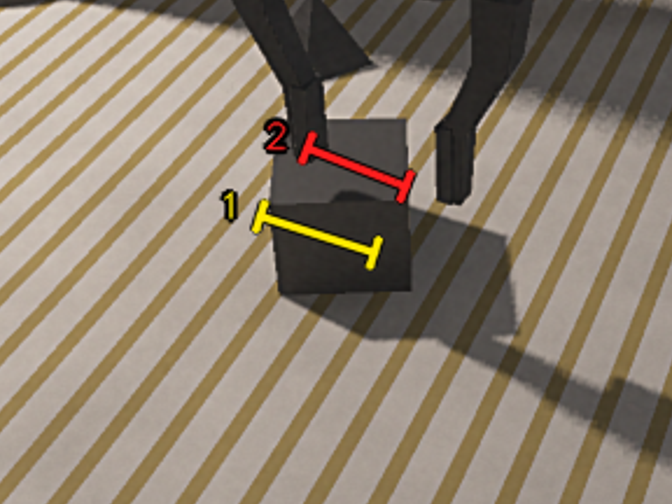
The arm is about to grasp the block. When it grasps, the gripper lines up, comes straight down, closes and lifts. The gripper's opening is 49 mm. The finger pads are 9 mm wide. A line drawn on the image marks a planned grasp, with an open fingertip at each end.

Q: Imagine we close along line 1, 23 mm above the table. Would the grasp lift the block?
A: No
